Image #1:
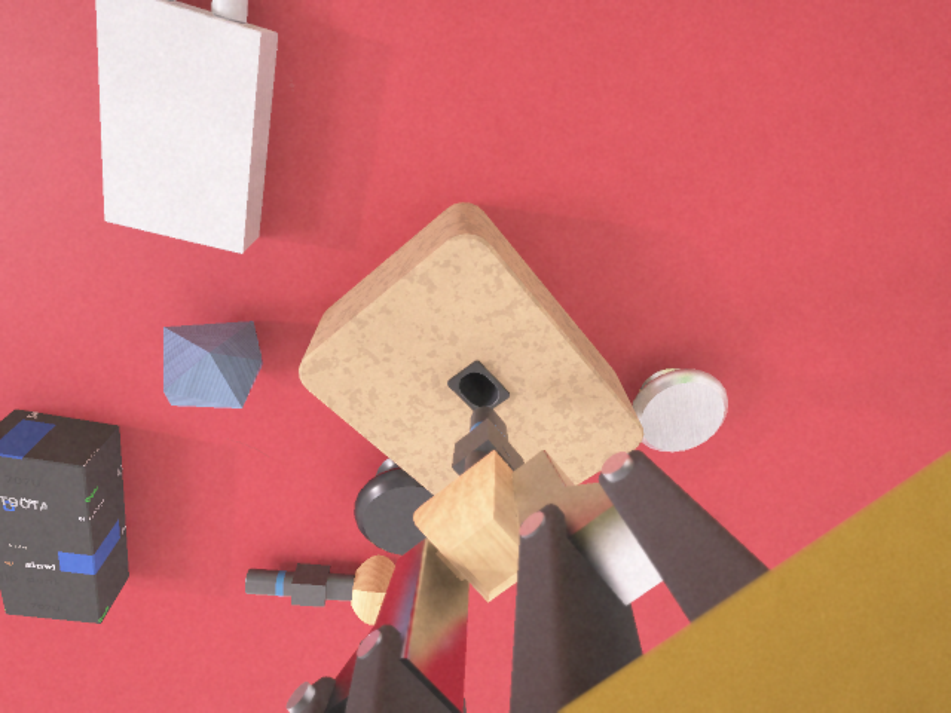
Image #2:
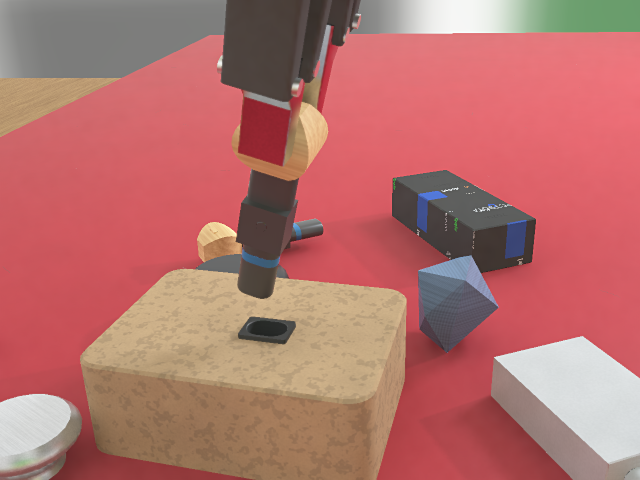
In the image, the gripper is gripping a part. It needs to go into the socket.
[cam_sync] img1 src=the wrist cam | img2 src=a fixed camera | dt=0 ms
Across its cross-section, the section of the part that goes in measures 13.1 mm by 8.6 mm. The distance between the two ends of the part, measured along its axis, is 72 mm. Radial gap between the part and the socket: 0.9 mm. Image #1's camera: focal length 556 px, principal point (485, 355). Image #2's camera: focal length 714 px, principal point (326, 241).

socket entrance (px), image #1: (479, 390)
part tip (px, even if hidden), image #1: (488, 424)
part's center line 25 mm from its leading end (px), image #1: (489, 456)
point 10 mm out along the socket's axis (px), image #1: (480, 407)
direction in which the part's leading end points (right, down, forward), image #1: [0.00, -0.22, 0.97]
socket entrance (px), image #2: (267, 327)
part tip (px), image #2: (255, 289)
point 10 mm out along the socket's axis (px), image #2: (265, 303)
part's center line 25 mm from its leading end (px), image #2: (264, 232)
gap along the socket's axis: 0.015 m
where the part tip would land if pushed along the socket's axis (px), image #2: (257, 326)
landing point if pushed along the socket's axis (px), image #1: (486, 396)
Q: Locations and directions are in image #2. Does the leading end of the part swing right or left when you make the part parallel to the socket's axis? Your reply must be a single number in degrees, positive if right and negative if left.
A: 10.8
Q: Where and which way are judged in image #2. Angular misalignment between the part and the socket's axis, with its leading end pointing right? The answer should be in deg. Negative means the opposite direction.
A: -10.8
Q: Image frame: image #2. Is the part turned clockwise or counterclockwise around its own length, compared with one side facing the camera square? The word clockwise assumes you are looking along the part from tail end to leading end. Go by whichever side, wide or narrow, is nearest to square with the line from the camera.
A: clockwise
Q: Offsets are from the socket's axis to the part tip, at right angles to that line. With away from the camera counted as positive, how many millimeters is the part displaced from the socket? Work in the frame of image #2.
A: 1 mm
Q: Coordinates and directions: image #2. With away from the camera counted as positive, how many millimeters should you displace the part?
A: -1 mm
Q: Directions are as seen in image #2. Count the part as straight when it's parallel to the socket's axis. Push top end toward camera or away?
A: away
